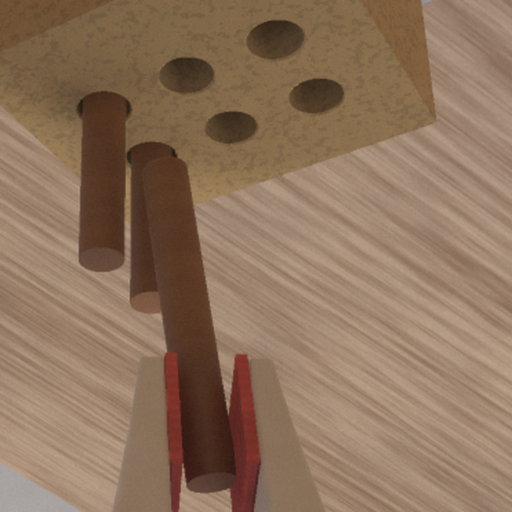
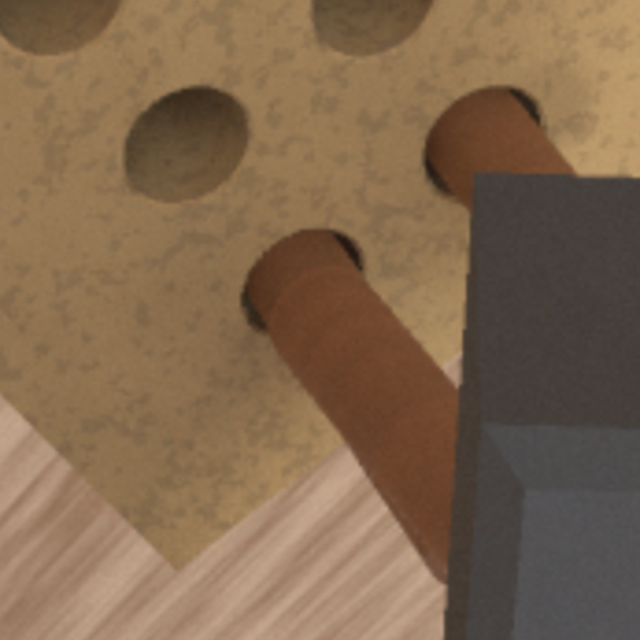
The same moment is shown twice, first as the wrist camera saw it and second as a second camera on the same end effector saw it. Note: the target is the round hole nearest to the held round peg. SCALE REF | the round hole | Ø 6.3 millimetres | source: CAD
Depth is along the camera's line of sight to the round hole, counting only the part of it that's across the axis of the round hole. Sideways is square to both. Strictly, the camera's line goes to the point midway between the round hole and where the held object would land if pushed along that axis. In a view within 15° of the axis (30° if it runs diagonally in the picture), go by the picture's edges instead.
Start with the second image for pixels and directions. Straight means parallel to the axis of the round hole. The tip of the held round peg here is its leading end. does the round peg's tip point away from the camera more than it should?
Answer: yes

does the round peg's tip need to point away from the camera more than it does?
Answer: no

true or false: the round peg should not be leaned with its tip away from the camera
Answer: true

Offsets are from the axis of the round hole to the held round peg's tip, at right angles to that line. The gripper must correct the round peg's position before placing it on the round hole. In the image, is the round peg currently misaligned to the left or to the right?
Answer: To the right

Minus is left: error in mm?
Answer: 1 mm

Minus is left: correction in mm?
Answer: -1 mm

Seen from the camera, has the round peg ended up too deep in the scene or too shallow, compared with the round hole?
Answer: Too deep

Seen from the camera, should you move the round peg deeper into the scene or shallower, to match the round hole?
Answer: Shallower

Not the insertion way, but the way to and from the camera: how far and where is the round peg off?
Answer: 3 mm too far from the camera
